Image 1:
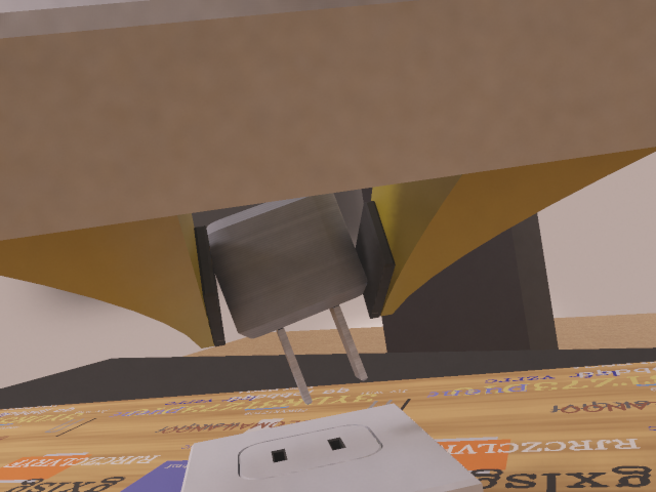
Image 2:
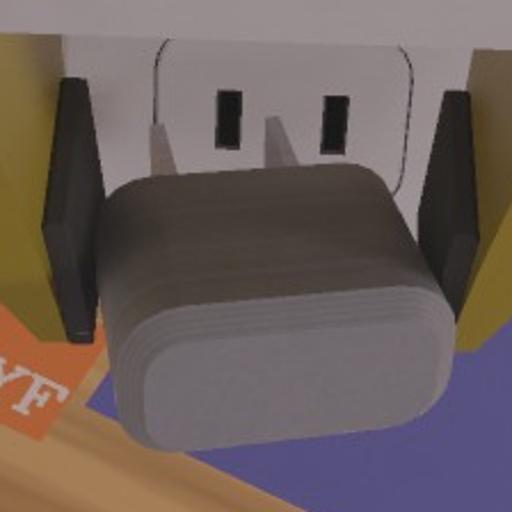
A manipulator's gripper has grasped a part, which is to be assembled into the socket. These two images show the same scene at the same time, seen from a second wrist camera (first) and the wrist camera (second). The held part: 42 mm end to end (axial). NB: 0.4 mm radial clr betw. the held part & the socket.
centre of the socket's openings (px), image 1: (308, 449)
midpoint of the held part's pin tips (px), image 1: (335, 390)
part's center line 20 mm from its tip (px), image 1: (301, 303)
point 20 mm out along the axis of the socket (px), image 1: (293, 358)
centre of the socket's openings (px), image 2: (281, 122)
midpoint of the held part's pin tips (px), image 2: (214, 143)
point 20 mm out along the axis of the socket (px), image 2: (281, 201)
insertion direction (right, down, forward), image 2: [-0.04, -0.44, 0.90]
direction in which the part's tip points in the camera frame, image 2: [-0.24, -0.50, 0.84]
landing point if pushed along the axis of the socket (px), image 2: (218, 99)
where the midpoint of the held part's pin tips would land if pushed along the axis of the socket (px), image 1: (344, 446)
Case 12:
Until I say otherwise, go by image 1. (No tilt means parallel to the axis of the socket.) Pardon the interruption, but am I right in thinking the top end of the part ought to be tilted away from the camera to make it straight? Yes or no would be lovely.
No
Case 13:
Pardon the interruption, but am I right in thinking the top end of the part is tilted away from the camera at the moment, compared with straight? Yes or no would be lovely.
Yes
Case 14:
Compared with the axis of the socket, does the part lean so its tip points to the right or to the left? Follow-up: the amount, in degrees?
12° right
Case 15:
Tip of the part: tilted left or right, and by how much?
Right by 12°
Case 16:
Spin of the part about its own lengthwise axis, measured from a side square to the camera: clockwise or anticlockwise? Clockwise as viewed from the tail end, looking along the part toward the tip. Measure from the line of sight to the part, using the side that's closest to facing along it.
anticlockwise
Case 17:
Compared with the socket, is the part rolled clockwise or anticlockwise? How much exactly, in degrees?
1° anticlockwise
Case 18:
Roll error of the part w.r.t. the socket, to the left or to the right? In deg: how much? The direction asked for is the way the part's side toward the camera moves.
1° right
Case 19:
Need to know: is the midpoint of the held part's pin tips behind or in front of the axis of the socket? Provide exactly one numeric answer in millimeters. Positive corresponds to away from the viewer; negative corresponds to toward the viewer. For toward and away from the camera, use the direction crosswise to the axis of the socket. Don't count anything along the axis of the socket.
-2.0
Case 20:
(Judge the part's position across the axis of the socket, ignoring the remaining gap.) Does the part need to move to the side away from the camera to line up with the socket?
Yes
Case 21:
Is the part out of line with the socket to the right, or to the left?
right
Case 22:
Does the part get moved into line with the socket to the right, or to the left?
left
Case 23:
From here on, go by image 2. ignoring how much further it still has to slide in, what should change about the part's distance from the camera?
make it farther
